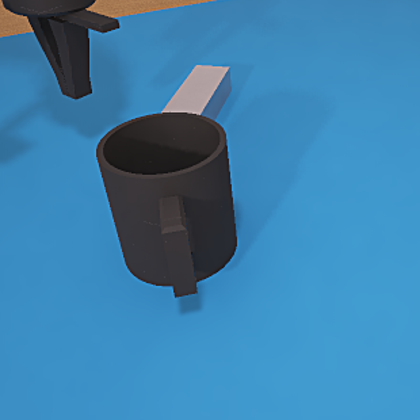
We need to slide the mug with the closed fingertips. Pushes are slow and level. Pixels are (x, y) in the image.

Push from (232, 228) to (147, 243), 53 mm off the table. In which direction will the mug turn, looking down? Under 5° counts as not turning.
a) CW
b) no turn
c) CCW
a
